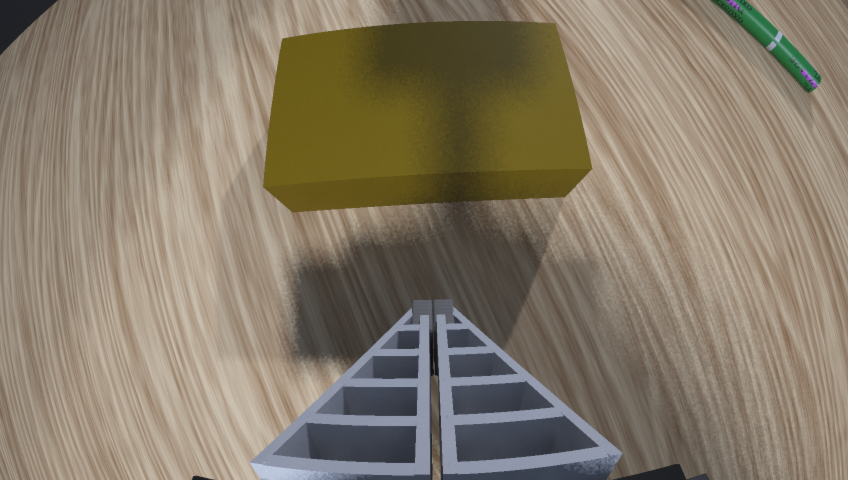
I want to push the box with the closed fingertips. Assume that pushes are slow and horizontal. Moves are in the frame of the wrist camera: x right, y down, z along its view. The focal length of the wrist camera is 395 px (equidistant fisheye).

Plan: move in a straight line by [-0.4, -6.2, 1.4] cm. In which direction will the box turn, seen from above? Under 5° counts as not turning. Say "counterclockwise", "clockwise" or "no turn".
no turn

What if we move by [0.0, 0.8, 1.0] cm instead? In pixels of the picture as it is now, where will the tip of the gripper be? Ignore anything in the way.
[432, 340]

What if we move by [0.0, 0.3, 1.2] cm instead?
[432, 324]

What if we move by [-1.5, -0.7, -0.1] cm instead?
[384, 300]

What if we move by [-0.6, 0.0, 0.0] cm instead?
[413, 322]
